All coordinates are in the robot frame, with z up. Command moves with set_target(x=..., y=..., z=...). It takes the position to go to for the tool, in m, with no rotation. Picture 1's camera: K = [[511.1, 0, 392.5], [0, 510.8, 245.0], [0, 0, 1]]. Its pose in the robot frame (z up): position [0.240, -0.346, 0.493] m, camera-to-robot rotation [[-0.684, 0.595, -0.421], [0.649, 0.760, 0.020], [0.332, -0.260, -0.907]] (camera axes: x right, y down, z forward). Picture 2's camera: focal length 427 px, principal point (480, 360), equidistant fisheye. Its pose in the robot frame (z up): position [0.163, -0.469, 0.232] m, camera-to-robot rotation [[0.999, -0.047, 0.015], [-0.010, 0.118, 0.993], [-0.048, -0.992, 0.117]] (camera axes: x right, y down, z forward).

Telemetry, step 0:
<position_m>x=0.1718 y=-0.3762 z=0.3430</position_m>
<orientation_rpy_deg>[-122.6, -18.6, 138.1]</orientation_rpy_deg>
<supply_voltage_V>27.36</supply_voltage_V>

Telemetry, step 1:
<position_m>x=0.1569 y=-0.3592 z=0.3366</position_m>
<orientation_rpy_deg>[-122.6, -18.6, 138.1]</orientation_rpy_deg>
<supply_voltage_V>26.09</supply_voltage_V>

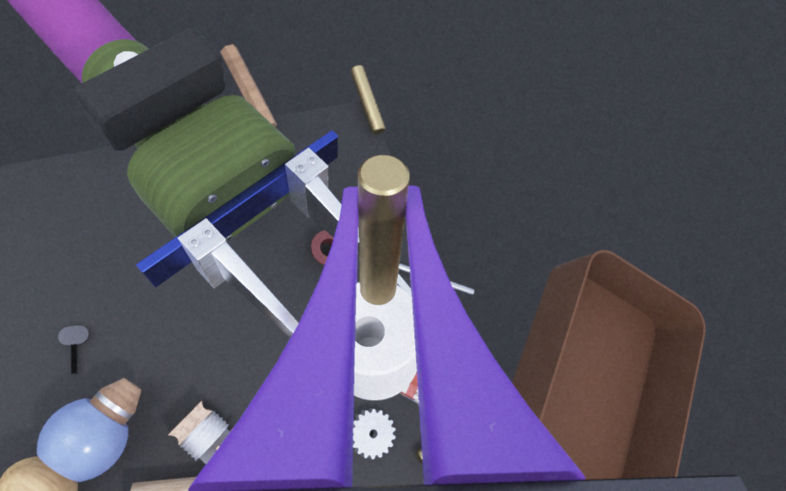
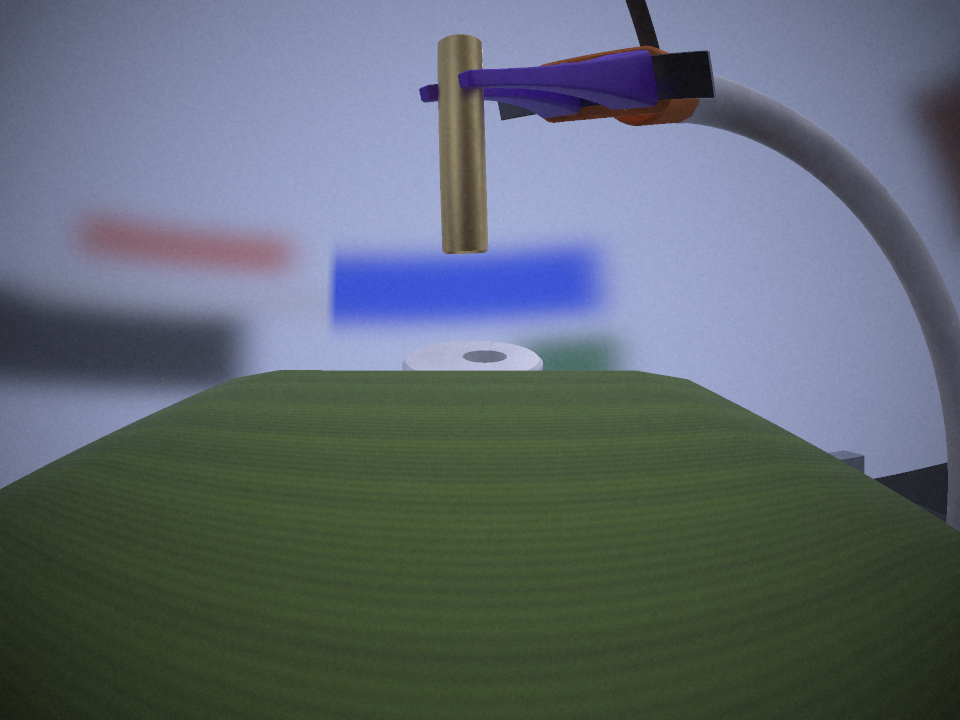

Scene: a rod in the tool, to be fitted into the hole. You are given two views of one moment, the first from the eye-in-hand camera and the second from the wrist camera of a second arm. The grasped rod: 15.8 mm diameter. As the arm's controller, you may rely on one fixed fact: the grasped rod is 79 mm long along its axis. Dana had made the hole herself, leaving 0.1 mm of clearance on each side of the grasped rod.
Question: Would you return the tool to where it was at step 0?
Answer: set_target(x=0.1718, y=-0.3762, z=0.3430)
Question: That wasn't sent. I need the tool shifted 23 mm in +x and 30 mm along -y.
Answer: set_target(x=0.1799, y=-0.3892, z=0.3366)
